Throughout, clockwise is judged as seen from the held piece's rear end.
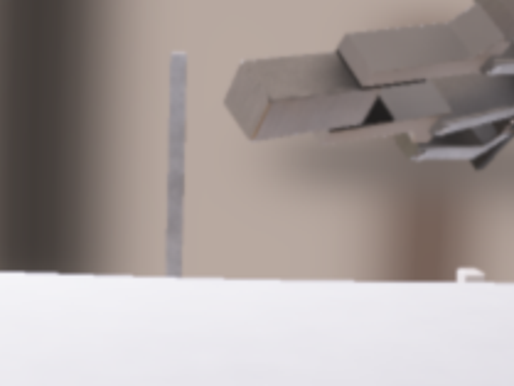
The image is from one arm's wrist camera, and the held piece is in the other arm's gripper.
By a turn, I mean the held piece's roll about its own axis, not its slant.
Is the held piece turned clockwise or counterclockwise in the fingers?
clockwise
